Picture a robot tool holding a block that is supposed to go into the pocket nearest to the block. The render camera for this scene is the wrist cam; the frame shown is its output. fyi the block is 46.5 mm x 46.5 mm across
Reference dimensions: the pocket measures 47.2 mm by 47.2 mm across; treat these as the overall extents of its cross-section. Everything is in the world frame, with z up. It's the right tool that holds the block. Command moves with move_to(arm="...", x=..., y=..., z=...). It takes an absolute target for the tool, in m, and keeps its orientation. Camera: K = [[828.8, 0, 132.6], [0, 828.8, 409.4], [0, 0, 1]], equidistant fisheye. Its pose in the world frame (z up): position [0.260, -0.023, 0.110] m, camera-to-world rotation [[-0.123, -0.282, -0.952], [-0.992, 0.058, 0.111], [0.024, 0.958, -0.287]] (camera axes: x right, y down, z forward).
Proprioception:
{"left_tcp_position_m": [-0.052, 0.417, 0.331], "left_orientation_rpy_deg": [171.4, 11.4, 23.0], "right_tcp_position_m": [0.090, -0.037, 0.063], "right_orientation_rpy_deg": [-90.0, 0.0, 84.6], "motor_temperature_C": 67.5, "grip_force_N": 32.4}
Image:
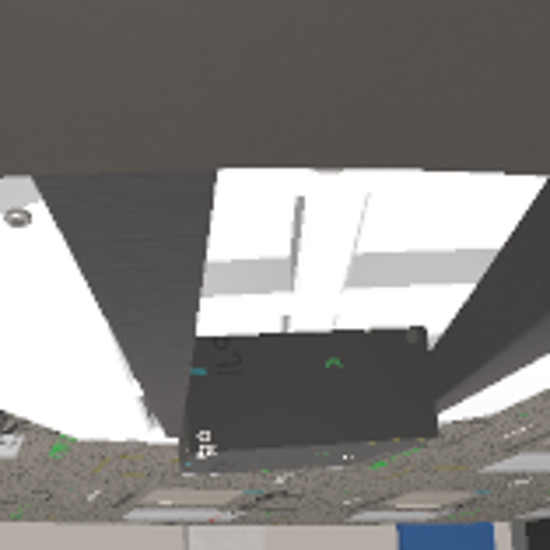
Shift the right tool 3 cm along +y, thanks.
move_to(arm="right", x=0.090, y=-0.007, z=0.063)
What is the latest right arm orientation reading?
[-90.0, 0.0, 84.6]
